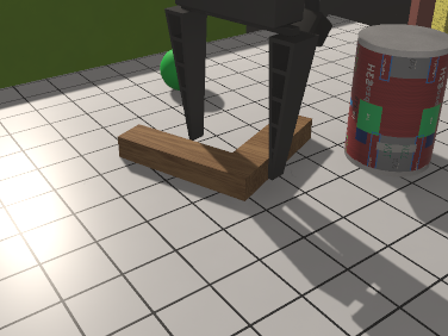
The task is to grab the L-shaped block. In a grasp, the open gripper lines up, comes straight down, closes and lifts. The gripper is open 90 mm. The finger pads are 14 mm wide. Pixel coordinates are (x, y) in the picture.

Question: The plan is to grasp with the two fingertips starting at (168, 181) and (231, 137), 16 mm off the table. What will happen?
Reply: It's held firmly, and lifts cleanly.
